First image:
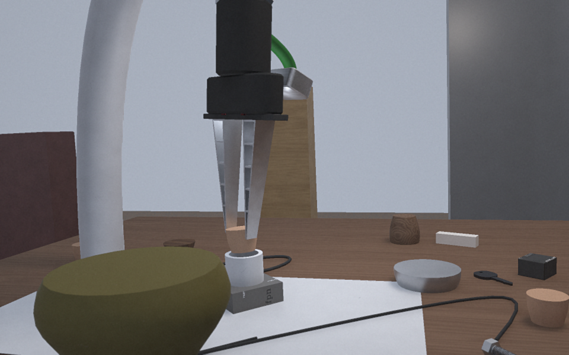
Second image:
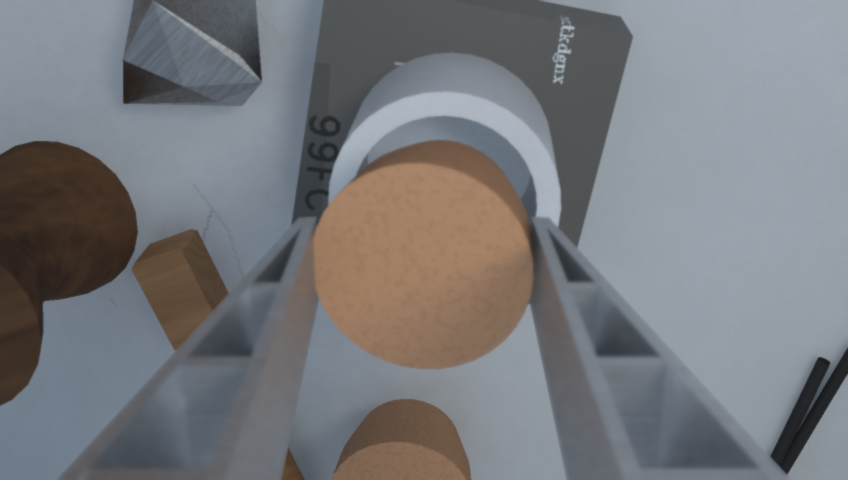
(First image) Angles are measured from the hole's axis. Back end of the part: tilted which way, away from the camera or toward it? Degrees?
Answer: Away from the camera, 4°

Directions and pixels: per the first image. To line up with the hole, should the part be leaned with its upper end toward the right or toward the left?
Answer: Its upper end should be leaned toward the right.
